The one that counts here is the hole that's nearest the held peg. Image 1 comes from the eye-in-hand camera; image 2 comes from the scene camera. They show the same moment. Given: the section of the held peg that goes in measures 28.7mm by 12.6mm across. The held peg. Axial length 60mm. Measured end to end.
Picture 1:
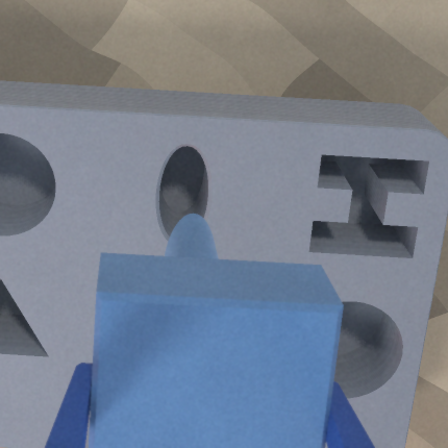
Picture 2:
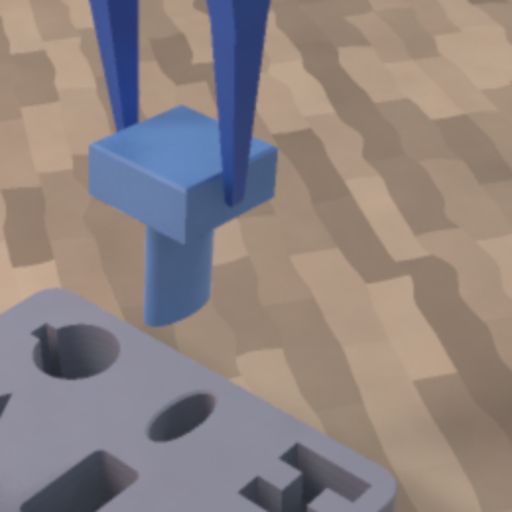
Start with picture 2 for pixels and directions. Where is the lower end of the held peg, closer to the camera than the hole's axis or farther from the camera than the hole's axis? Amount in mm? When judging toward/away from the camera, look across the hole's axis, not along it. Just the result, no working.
0.1 mm closer
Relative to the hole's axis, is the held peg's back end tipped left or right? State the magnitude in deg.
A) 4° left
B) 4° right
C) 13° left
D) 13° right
B
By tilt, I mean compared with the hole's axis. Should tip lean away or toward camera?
away
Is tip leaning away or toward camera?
toward
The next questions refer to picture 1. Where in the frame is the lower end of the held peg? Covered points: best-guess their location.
(188, 268)
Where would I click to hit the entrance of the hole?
(183, 196)
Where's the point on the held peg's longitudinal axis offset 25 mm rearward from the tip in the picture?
(196, 316)
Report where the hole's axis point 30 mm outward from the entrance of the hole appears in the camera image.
(186, 240)
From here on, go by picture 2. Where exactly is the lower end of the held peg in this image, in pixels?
(177, 309)
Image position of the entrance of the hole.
(182, 415)
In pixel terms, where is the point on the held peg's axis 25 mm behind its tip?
(180, 244)
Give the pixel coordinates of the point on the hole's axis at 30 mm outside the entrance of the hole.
(179, 346)
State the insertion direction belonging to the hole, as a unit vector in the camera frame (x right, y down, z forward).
[0.03, 0.84, 0.54]
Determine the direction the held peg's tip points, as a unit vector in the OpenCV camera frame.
[-0.04, 0.86, 0.51]
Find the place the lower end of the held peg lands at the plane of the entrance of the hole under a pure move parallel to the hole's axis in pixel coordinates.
(182, 415)
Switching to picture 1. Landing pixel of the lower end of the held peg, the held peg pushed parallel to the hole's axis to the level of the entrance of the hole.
(184, 196)
